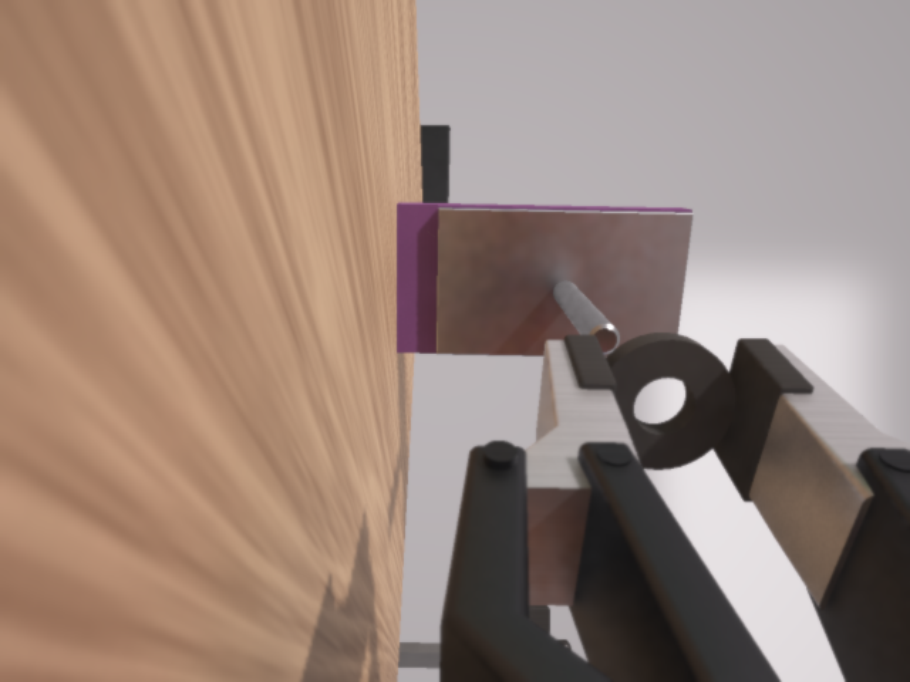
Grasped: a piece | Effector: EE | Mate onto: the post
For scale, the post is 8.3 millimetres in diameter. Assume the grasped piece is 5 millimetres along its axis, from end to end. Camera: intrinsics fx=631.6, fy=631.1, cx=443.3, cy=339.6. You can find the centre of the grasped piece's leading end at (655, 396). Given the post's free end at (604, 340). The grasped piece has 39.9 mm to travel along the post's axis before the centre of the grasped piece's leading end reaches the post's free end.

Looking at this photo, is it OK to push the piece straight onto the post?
Yes. It's lined up and straight, so guide it straight on.
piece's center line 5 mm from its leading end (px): (664, 406)
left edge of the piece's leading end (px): (588, 396)
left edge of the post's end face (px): (592, 340)
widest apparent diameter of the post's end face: 26 px
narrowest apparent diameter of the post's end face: 23 px
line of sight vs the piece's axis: 28°
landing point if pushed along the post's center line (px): (607, 339)
